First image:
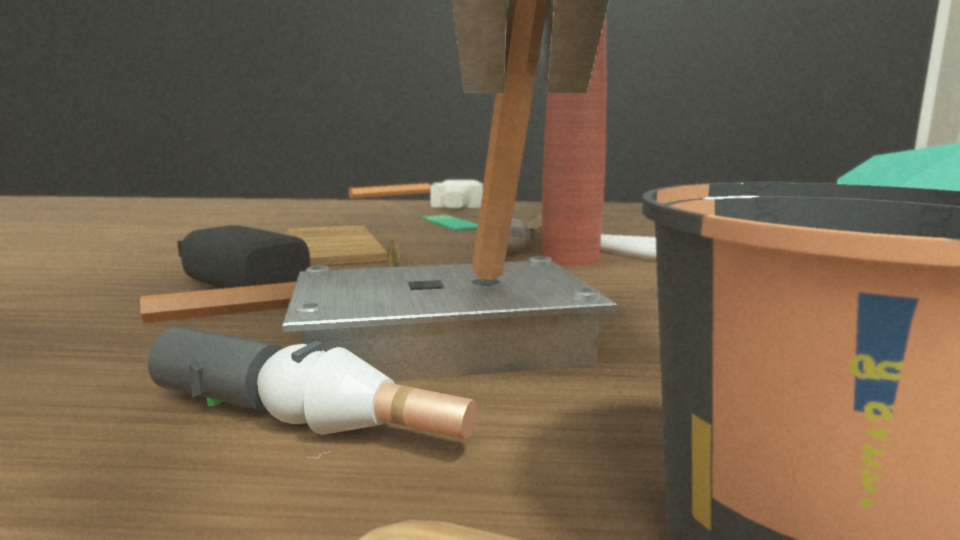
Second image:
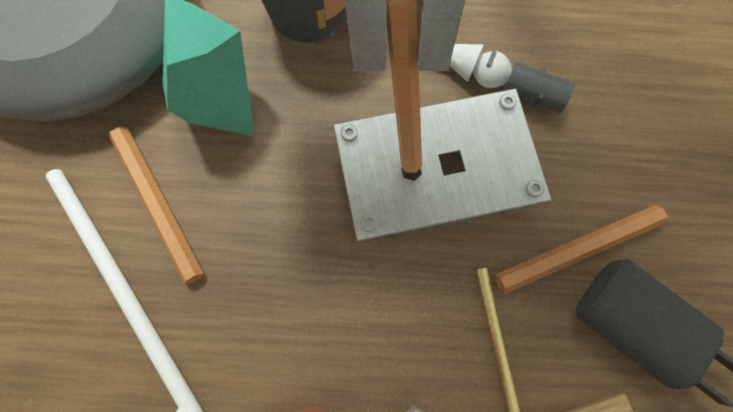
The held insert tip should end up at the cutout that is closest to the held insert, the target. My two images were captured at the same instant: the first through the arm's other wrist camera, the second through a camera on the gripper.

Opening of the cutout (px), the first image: x=485, y=281
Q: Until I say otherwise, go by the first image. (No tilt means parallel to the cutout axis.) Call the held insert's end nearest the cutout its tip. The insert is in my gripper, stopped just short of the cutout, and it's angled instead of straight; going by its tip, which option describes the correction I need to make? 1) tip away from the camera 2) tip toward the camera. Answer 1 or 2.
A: 2
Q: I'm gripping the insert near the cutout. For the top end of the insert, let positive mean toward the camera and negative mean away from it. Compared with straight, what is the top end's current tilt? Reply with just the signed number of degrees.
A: 17
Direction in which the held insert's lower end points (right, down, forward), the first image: [-0.12, 0.86, 0.50]
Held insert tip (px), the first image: x=487, y=272
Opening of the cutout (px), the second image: x=411, y=171
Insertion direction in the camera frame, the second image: [0.00, 0.24, 0.97]
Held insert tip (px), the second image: x=411, y=164
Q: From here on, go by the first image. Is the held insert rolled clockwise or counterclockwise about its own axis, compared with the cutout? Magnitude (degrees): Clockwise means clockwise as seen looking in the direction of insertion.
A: Counterclockwise, 8°
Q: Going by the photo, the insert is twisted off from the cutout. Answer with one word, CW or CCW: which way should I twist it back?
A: CW
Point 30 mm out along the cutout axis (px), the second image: x=420, y=141
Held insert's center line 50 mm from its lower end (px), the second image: x=404, y=61
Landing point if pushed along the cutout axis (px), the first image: x=487, y=283
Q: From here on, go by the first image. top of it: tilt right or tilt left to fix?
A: left
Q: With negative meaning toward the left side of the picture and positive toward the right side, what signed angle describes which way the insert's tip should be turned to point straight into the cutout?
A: +7°
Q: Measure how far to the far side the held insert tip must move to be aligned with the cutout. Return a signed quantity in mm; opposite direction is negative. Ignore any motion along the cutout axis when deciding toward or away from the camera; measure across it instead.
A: 1
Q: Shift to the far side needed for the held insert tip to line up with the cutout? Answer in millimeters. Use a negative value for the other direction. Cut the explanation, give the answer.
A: 1
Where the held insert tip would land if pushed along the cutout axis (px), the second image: x=410, y=167
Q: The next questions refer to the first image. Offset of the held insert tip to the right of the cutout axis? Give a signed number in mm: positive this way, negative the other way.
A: 0
